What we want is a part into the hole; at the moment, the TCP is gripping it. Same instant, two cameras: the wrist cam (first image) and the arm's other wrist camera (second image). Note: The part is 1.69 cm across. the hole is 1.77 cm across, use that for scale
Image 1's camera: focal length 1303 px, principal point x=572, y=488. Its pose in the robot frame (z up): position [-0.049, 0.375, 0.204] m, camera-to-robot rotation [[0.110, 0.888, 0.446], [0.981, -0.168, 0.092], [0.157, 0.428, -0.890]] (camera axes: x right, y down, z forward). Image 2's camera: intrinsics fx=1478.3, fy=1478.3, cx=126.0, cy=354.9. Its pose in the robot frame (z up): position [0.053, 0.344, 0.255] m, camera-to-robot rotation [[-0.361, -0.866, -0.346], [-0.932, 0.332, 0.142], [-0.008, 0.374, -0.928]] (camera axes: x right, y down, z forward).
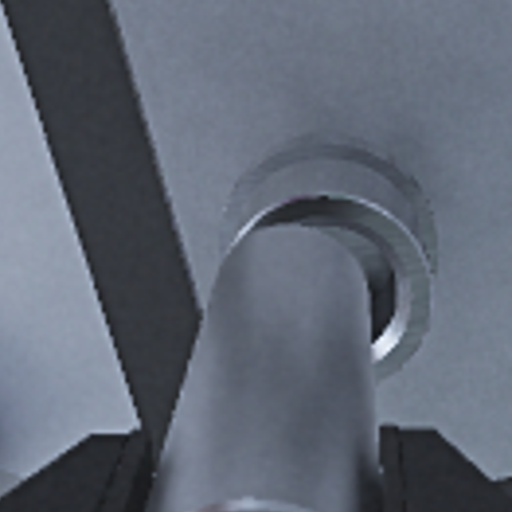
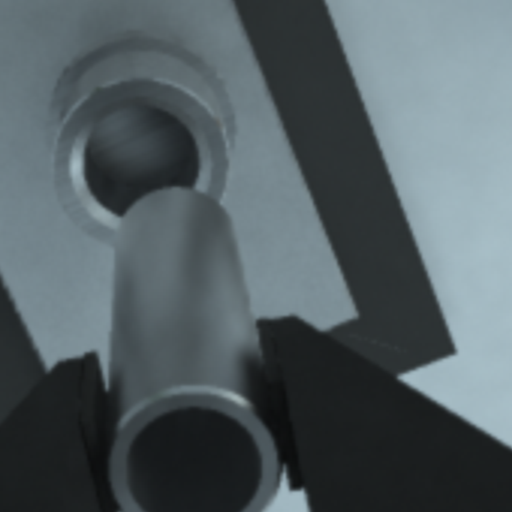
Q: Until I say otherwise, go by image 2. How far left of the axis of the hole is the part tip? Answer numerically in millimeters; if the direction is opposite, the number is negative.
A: -4.5
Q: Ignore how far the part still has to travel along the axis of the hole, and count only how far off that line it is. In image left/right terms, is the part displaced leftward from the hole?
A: No
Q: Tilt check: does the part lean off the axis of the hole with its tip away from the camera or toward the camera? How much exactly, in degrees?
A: 0 degrees
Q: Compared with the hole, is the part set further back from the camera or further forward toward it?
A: Further back
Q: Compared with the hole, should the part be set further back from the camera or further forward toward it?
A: Further forward
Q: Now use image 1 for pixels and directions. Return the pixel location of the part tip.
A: x=292, y=300
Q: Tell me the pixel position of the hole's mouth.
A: x=328, y=297
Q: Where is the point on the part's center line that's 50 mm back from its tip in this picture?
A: x=269, y=496
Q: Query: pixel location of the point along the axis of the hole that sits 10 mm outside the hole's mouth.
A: x=327, y=322
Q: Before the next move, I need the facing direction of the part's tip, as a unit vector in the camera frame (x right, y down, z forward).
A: [-0.16, -0.43, 0.89]
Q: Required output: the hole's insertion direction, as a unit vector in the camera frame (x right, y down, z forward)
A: [-0.16, -0.43, 0.89]
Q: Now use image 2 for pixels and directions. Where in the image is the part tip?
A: x=176, y=247
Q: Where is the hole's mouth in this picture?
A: x=141, y=166
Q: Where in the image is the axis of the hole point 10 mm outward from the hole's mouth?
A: x=141, y=184
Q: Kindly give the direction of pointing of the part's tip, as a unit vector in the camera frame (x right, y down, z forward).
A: [0.01, -0.37, 0.93]
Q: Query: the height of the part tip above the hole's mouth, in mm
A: 21.7 mm
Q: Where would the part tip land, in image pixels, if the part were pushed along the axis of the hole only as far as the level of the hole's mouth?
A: x=173, y=203
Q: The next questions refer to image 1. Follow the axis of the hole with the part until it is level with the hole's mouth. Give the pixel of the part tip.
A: x=298, y=248
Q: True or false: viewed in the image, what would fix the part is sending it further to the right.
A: True
